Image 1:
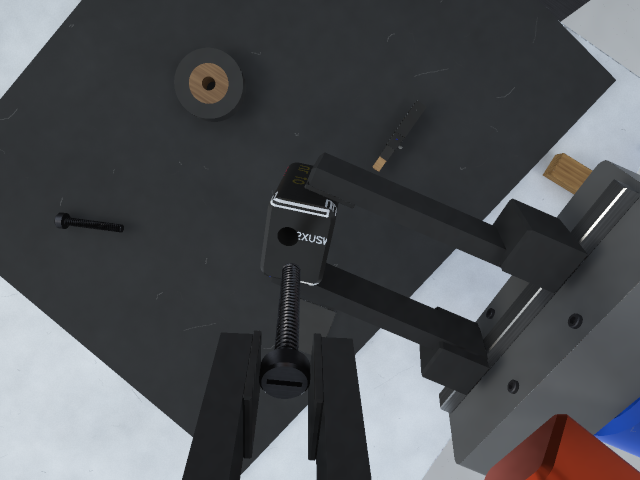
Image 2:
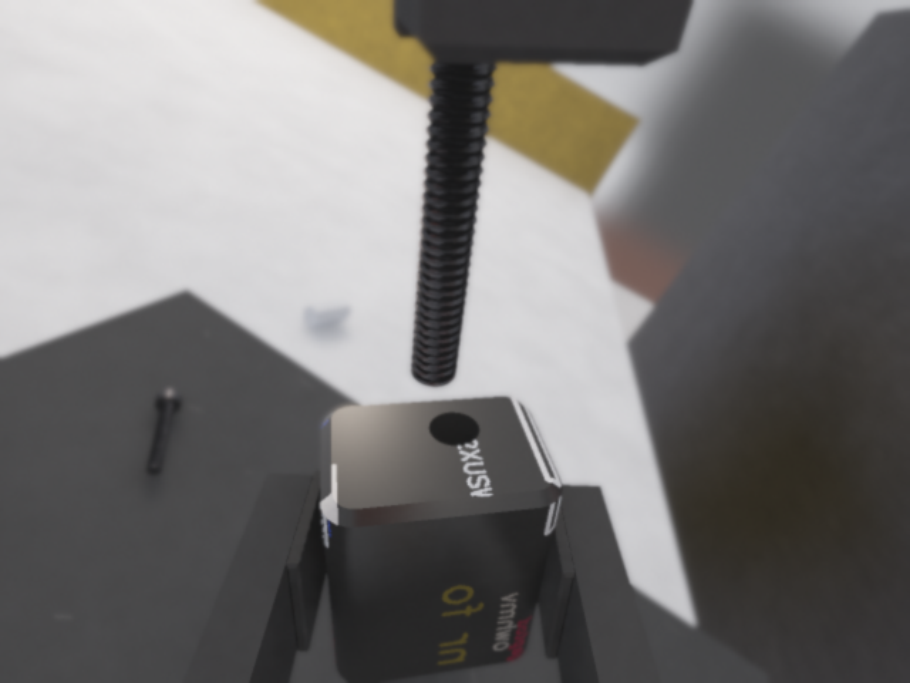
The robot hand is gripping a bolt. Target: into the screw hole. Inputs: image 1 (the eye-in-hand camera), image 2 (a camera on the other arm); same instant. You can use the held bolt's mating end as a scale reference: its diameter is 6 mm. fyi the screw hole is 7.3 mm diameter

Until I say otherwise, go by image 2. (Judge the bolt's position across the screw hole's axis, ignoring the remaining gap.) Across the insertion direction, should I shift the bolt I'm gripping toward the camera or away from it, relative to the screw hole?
I should shift it away from the camera.

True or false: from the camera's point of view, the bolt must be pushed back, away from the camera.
True

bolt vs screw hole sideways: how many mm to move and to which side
3.3 mm, right

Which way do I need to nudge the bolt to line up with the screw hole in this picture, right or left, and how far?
Right, 3.3 mm

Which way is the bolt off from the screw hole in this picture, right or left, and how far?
Left, 3.3 mm

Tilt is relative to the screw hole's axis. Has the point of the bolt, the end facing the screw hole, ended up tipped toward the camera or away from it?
Away from it

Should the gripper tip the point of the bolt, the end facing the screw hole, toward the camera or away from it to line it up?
Toward the camera

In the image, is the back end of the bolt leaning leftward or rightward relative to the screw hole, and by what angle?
Rightward, 2°

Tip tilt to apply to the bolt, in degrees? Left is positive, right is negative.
-2°
